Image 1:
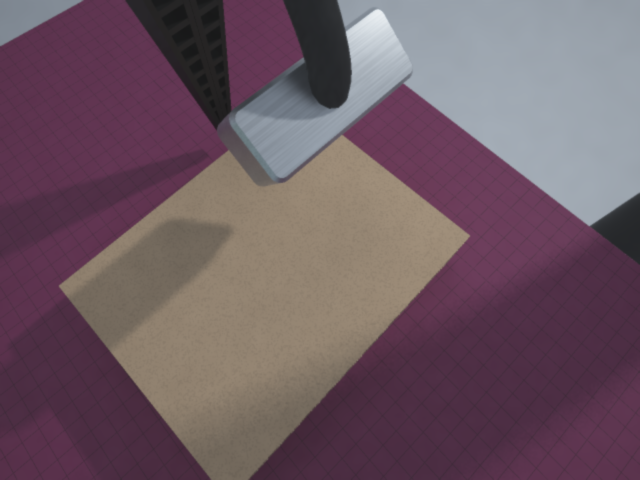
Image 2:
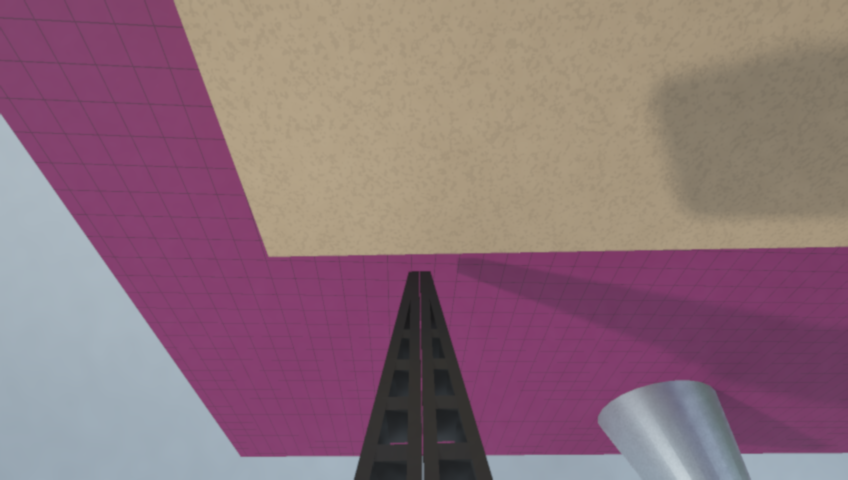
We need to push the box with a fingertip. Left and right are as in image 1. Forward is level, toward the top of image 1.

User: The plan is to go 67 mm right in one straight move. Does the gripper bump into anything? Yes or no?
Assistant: Yes
